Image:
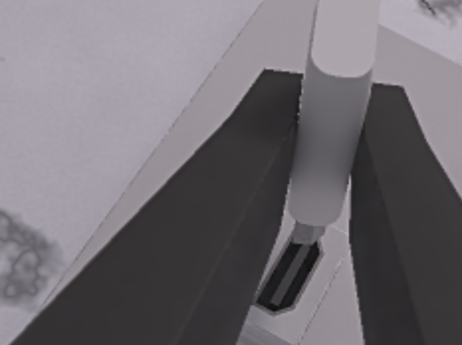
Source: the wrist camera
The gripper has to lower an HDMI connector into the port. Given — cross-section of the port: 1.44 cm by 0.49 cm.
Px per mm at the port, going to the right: 6.7
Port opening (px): [291, 271]
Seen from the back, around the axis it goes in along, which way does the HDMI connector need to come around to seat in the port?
Clockwise
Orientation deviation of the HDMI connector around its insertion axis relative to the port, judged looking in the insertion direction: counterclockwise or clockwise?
counterclockwise
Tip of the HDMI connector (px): [313, 202]
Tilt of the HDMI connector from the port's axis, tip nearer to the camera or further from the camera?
Further
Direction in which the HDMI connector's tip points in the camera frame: [-0.08, 0.56, 0.82]
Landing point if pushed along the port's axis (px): [304, 225]
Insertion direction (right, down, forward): [-0.19, 0.60, 0.77]
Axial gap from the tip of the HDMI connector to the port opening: 7.1 mm
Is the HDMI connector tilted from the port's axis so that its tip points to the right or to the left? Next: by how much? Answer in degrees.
5° right
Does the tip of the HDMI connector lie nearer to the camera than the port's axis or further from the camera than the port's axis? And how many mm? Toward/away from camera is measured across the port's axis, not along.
8.2 mm further
